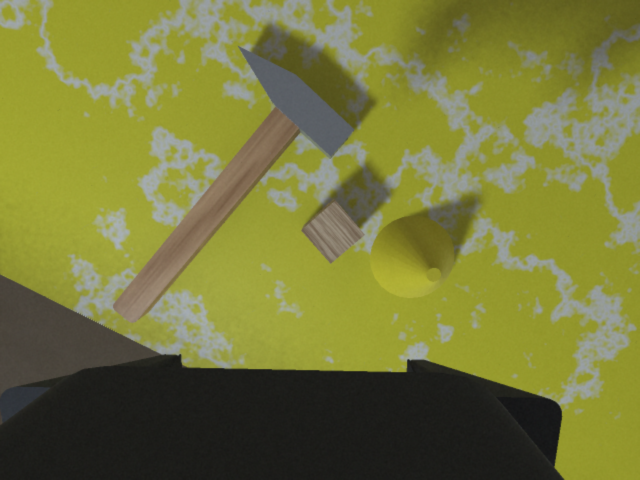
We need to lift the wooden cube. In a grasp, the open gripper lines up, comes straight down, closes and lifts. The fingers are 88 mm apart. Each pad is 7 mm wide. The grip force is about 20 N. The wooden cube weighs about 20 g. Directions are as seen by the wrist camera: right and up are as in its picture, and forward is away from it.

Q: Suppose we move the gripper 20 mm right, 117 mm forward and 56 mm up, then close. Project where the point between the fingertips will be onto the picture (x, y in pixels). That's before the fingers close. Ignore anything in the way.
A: (333, 230)

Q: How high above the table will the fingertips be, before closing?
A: 19 mm

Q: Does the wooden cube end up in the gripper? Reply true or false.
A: true
